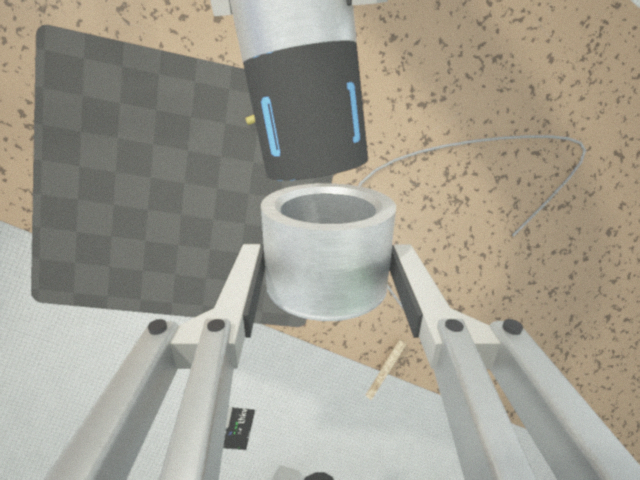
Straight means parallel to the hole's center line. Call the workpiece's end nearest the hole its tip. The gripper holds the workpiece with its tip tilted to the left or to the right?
The tip is tilted to the right.

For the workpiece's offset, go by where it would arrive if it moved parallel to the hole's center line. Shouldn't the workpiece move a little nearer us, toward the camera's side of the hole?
No

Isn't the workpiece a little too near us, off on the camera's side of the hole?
Yes

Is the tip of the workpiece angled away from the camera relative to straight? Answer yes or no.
no

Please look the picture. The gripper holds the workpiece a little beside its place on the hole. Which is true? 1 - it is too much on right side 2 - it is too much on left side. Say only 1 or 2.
2

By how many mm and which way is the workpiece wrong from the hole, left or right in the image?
4 mm left
